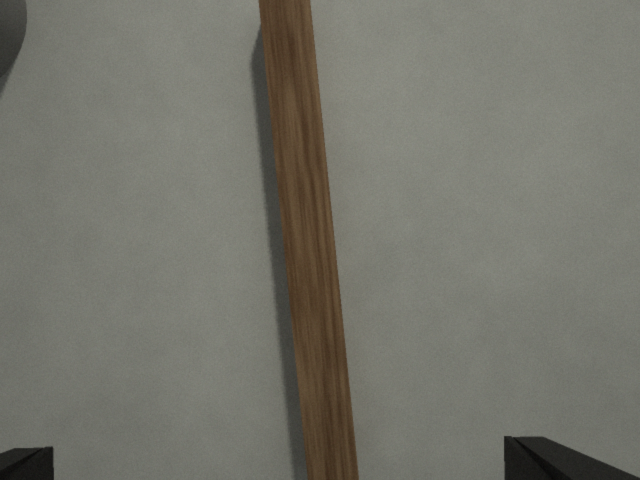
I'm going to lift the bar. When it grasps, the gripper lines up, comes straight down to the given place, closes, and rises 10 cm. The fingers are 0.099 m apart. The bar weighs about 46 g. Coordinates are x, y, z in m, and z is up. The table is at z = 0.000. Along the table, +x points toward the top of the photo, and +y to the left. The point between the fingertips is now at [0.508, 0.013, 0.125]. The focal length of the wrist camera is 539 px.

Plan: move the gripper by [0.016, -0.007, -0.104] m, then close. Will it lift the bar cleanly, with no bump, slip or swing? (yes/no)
no
